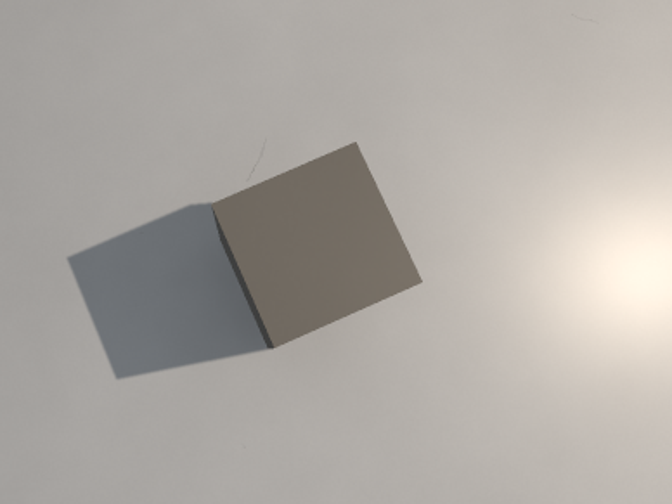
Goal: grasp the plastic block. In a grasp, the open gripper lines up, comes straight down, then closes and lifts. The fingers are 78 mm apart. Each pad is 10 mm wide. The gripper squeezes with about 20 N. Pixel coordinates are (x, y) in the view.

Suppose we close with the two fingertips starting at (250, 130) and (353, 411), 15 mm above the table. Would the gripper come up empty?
No.
